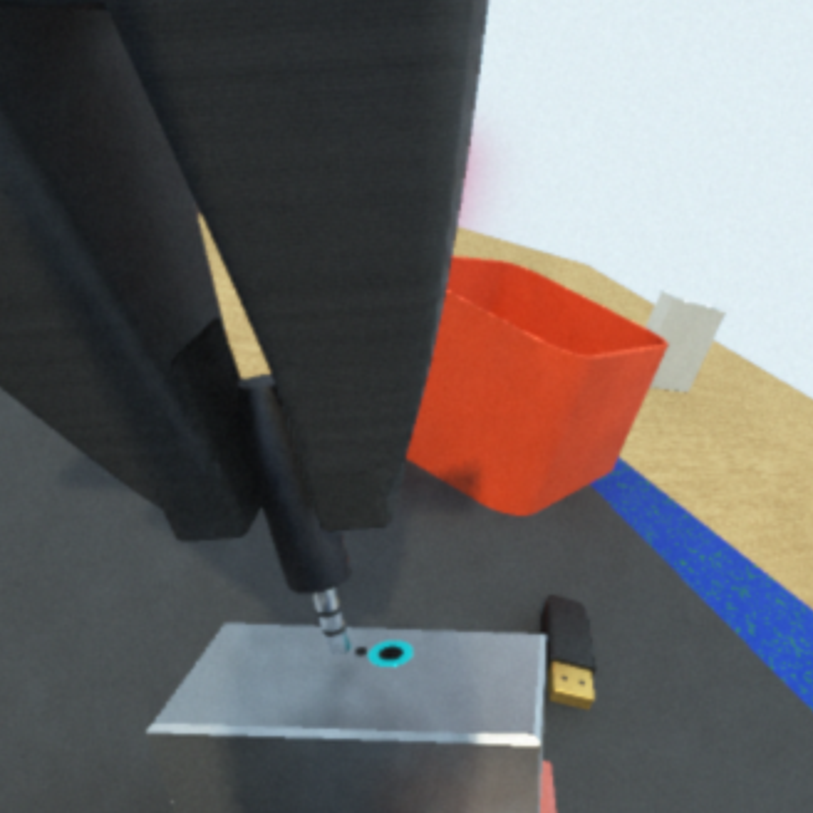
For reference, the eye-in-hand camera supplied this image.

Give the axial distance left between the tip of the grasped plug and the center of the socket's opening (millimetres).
1.9
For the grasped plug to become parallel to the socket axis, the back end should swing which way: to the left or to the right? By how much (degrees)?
5.3 deg right
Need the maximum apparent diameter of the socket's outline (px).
26
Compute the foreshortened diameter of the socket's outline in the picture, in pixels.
15
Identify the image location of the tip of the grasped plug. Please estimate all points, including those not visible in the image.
(340, 651)
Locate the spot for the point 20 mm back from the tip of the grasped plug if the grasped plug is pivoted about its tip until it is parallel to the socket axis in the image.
(322, 541)
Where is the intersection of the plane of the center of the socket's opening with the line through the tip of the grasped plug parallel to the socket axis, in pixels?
(342, 660)
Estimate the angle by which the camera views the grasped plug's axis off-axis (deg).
55.6
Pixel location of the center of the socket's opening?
(390, 653)
